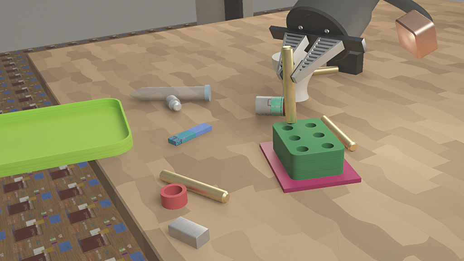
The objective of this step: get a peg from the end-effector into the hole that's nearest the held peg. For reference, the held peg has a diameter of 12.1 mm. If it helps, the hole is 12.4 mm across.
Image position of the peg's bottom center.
(291, 122)

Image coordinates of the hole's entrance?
(287, 128)

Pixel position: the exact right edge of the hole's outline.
(293, 128)

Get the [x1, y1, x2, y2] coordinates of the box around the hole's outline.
[281, 125, 293, 130]

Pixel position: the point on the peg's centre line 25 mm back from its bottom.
(290, 101)

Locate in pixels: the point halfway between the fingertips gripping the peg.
(286, 78)

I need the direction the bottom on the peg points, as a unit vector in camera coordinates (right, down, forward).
[0.10, 0.92, 0.37]

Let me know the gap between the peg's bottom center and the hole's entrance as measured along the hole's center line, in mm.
3.6

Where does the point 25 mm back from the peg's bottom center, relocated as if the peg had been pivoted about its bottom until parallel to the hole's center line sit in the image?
(291, 101)

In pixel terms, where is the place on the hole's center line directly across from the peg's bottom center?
(287, 125)

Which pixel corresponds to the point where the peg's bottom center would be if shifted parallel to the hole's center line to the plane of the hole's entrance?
(291, 125)

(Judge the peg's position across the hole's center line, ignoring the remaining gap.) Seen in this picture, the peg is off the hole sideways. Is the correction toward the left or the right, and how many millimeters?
Toward the left, 4.1 mm

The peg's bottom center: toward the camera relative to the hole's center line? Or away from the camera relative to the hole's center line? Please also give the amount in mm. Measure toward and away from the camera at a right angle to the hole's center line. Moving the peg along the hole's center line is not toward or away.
Can't tell exactly from this view: probably between 4.0 mm away and 16.0 mm away. I'd look again from closer, or from another side.
